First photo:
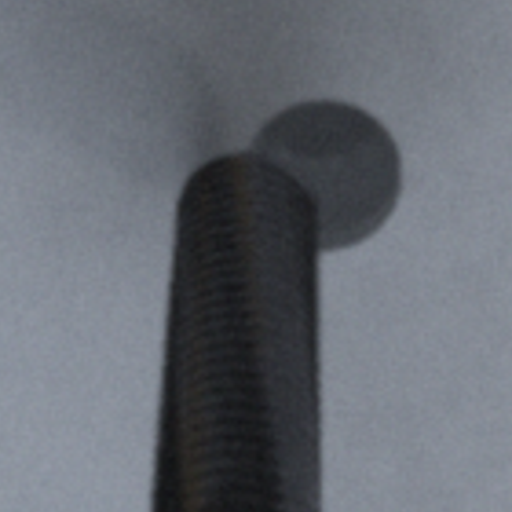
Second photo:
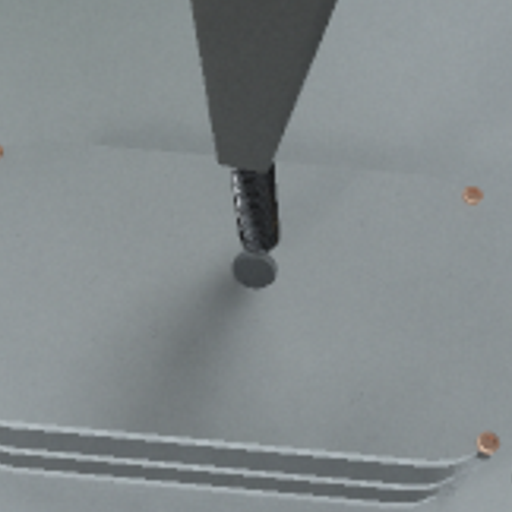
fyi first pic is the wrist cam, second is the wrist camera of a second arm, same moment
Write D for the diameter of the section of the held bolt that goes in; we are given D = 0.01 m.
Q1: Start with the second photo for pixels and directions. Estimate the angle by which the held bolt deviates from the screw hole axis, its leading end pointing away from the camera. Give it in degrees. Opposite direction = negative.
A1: 0

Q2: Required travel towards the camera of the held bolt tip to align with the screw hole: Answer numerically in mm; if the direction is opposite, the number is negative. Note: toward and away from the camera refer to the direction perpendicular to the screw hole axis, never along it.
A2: 5.2

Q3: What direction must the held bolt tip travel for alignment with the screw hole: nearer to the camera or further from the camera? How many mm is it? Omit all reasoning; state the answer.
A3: 5.2 mm nearer
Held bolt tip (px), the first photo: (247, 210)
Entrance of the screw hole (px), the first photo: (322, 176)
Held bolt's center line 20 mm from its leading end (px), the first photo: (240, 376)
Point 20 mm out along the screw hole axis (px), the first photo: (330, 277)
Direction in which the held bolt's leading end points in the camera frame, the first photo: [0.05, -0.56, 0.83]
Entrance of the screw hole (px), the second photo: (254, 268)
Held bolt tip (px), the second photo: (260, 238)
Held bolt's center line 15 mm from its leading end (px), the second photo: (256, 202)
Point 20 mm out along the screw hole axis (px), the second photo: (266, 226)
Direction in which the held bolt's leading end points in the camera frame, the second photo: [0.17, 0.49, 0.86]
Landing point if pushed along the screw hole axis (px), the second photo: (256, 250)
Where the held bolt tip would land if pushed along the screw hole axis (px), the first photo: (247, 182)

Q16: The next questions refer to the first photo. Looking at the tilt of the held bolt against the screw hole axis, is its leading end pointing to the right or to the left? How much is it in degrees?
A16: 1° right

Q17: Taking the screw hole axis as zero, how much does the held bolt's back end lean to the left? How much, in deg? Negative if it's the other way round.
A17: 1
